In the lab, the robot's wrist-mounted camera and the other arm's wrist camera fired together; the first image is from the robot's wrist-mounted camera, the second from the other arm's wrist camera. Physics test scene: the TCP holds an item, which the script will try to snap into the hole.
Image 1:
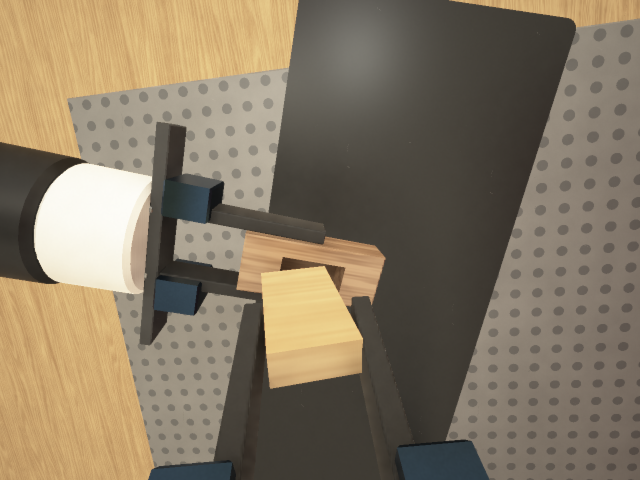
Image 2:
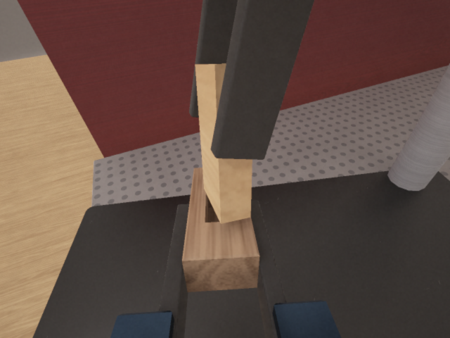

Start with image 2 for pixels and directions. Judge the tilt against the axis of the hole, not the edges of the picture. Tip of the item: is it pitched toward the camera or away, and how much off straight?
Toward, 5°
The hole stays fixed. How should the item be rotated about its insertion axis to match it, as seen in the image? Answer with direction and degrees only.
clockwise 15 degrees
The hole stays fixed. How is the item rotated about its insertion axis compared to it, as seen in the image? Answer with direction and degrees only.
counterclockwise 15 degrees
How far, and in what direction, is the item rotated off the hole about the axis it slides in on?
15 degrees counterclockwise
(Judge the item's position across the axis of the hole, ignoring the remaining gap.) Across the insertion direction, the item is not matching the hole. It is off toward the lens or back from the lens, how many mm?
Toward the lens, 9 mm.
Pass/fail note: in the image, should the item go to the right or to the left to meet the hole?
To the left
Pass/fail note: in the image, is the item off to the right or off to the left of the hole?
Off to the right
